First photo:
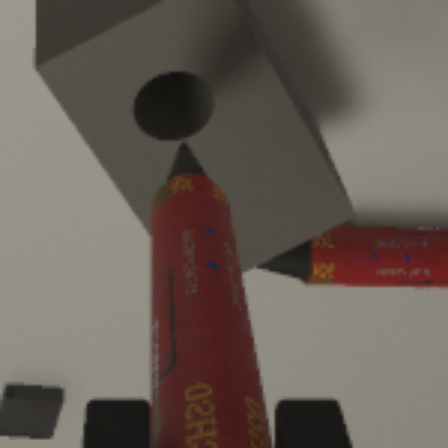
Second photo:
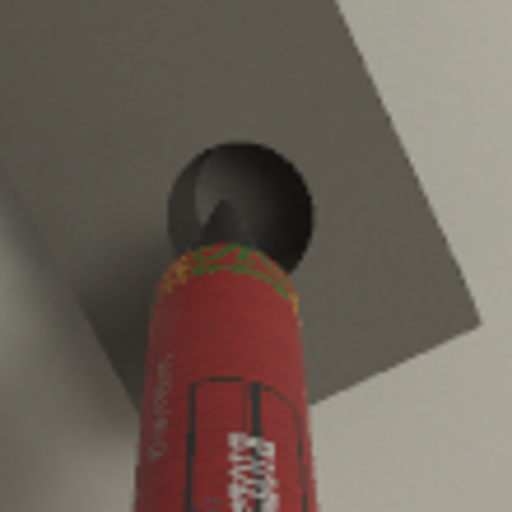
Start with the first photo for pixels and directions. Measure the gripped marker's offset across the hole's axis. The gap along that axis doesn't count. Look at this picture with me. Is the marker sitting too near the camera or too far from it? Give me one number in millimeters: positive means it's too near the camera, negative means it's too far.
-2.9 mm
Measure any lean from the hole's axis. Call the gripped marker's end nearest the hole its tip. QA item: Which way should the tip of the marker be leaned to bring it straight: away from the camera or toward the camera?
The tip should be leaned 18° toward the camera.
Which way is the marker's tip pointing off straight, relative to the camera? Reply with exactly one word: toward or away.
away
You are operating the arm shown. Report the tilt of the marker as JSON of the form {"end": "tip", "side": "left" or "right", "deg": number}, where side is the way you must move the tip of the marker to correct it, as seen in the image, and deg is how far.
{"end": "tip", "side": "left", "deg": 3}
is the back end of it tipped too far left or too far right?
left
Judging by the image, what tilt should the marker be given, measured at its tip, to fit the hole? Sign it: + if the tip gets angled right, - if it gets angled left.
-3°
